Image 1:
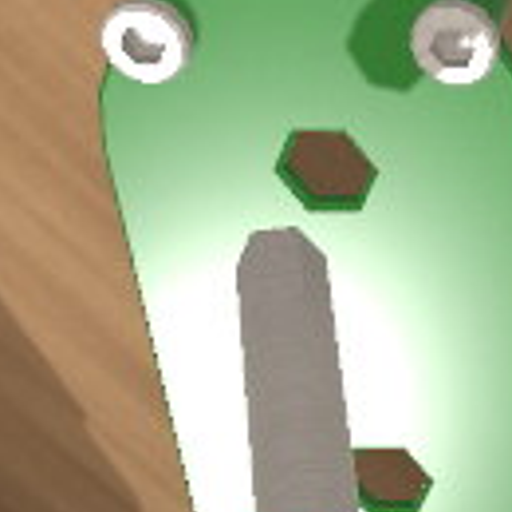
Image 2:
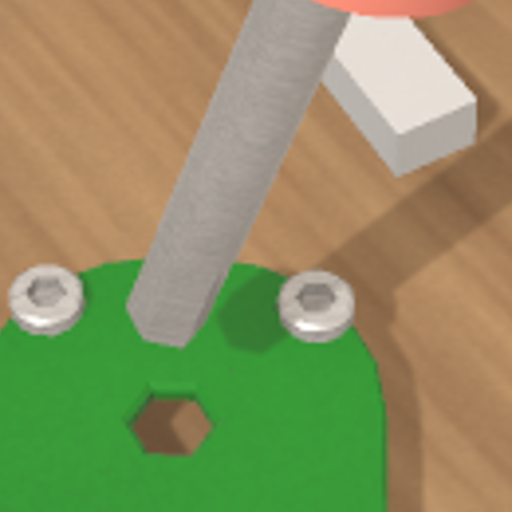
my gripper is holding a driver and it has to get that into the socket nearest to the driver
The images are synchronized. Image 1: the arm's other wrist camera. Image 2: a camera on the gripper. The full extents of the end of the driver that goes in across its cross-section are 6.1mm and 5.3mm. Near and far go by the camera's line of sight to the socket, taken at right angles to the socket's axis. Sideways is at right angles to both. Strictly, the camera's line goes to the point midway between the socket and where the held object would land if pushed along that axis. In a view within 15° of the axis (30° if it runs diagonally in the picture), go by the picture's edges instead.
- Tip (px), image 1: (280, 260)
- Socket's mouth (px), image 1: (326, 170)
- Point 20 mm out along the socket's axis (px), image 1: (255, 307)
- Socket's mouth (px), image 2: (171, 418)
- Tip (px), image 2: (164, 317)
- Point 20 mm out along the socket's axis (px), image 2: (160, 260)
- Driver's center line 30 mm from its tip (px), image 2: (276, 64)
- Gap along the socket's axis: 13.3 mm
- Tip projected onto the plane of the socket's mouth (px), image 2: (171, 420)
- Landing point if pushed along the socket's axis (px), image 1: (326, 172)

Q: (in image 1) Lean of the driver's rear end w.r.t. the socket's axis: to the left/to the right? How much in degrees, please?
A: Right, 15 deg

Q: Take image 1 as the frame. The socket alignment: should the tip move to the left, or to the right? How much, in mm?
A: Left, 0.1 mm

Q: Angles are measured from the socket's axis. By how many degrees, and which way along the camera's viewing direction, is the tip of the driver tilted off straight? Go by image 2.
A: 3° away from the camera

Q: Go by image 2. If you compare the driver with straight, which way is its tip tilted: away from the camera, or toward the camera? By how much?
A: Away from the camera, 3 degrees
